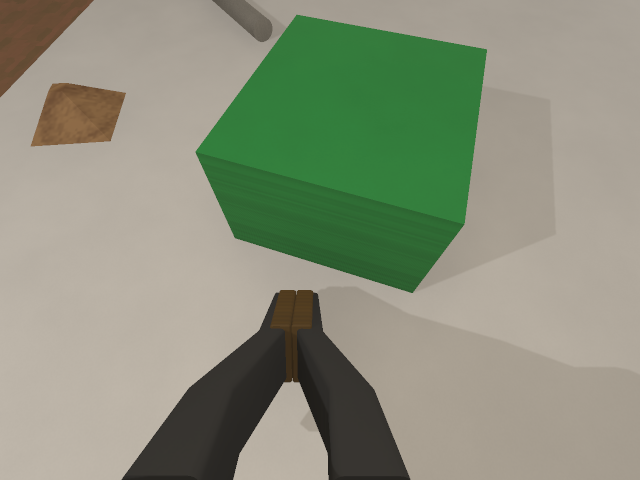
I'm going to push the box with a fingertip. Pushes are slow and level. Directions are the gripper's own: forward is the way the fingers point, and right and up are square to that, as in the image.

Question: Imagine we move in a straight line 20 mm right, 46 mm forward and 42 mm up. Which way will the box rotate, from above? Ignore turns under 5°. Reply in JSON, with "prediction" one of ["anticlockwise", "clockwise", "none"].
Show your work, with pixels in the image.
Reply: The push goes from (296, 315) to (335, 206).
In the image, it goes mostly up.
The center of mass is at (352, 149). Projected to the push's height, it's at (349, 177).
The push's line passes through the center of mass.
Pushing up, through the center of mass, slides it with almost no turn.
Answer: {"prediction": "none"}

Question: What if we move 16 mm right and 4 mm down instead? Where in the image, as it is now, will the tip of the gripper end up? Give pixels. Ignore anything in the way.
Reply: (331, 323)
